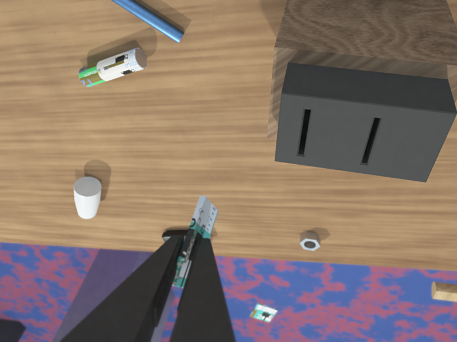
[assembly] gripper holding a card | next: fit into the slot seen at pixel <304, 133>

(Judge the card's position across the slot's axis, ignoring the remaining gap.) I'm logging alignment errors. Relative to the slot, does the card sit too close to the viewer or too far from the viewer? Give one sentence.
It sits too far from the viewer.
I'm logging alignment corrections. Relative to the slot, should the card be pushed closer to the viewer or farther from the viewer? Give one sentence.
It should be pushed closer to the viewer.
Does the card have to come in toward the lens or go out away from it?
in
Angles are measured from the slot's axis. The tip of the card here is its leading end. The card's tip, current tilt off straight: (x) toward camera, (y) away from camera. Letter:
x
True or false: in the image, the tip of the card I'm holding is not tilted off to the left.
True
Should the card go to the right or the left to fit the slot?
It should go to the right.
